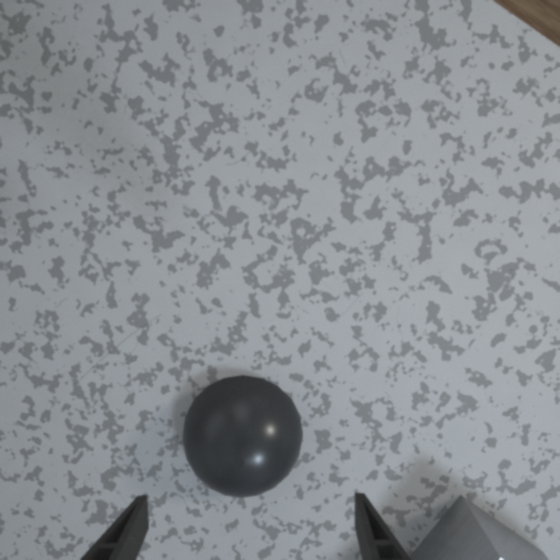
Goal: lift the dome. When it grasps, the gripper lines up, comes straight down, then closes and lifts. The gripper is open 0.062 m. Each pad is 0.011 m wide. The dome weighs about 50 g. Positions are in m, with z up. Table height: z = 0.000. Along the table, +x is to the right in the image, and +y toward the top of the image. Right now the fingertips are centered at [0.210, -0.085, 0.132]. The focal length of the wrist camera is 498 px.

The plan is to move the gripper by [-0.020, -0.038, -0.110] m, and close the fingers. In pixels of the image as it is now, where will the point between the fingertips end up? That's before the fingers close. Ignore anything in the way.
[225, 454]

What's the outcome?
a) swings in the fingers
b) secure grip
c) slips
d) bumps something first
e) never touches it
d
